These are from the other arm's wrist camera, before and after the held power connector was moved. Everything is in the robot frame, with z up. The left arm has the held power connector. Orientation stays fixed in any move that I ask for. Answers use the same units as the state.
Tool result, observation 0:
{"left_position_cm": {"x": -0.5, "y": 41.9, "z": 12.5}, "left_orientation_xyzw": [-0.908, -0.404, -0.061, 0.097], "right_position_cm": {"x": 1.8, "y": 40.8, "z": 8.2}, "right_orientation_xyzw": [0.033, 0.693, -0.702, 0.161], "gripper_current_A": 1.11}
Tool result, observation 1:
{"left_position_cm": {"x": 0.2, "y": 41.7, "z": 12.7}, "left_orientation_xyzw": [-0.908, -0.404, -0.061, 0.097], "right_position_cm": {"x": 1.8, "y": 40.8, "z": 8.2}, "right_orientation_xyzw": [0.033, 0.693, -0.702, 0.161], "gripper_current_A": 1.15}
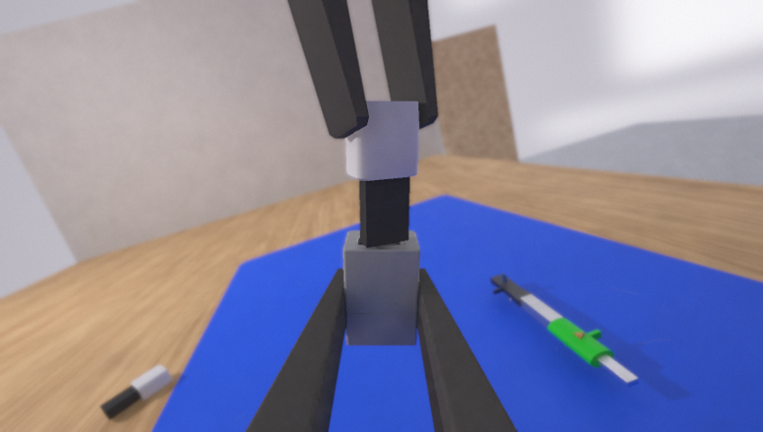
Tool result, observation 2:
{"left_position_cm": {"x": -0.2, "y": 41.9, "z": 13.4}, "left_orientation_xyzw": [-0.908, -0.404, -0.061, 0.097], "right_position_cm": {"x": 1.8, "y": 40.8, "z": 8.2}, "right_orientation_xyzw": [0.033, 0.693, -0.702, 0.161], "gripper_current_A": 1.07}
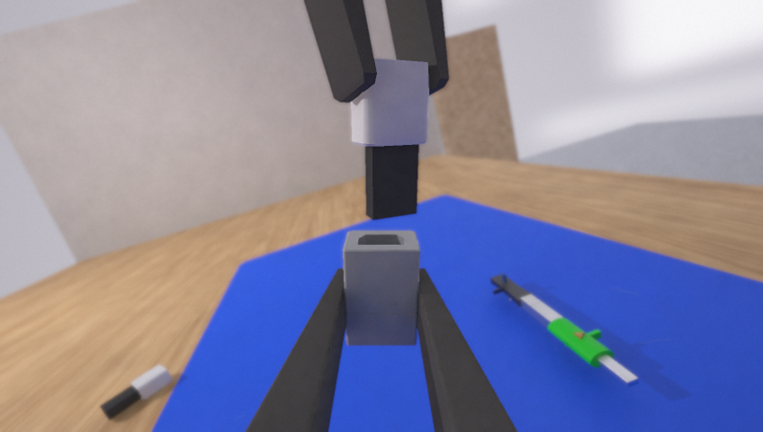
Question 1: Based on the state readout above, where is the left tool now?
{"x": -0.2, "y": 41.9, "z": 13.4}

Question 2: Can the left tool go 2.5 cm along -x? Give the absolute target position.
{"x": -2.7, "y": 41.9, "z": 13.4}
